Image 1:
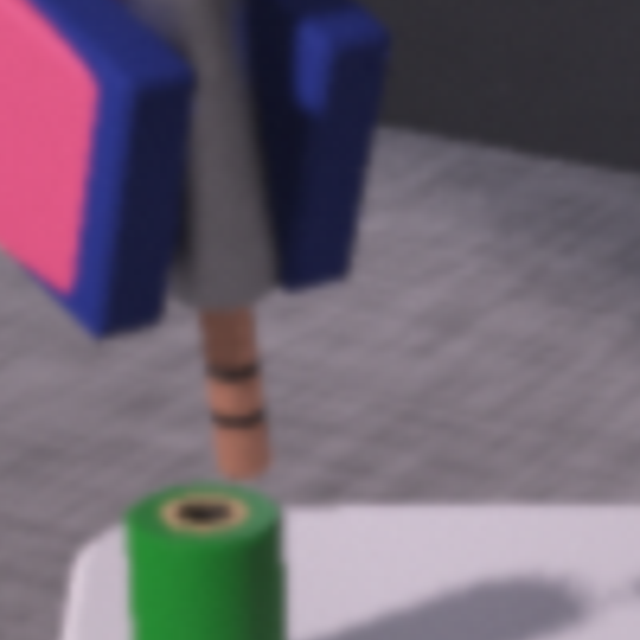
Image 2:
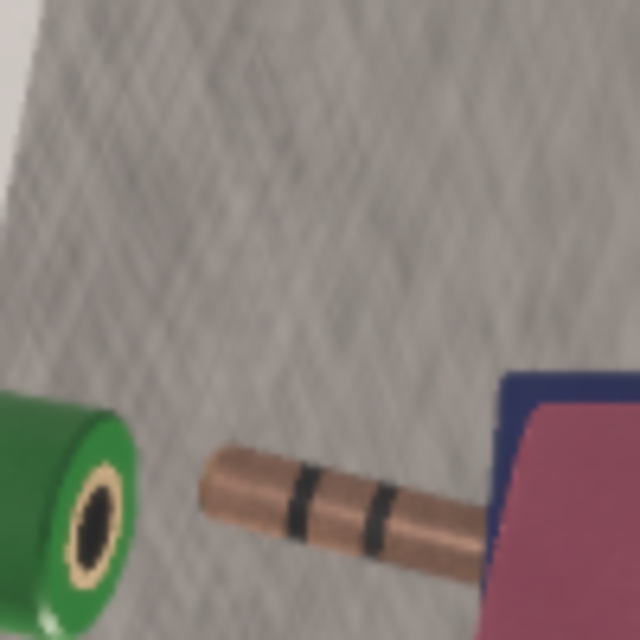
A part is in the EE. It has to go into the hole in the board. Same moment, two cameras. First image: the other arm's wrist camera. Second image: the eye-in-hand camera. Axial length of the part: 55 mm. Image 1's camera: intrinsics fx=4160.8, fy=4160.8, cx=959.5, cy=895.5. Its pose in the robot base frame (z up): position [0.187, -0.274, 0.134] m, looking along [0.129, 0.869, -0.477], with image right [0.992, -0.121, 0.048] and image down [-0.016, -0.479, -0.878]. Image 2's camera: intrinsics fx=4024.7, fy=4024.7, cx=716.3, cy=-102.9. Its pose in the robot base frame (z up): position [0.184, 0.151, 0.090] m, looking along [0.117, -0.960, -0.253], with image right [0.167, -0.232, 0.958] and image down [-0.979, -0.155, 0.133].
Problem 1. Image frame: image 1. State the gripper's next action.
Swing the part's tail end 4.5° right and 8.8° away from the camera, pivoting on its tip. Move the part 2.8 mm left and 2.4 mm away from the camera. Then guide it straight in.
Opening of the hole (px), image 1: (204,512)
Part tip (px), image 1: (246,471)
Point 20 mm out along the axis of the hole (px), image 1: (192,223)
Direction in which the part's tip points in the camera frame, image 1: [0.00, 0.79, 0.61]
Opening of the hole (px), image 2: (94,527)
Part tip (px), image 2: (206,478)
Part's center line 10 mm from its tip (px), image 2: (421,532)
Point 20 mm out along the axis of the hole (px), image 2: (522,607)
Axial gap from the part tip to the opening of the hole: 3.9 mm
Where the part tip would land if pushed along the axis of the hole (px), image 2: (125,463)
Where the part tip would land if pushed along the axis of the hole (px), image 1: (248,526)
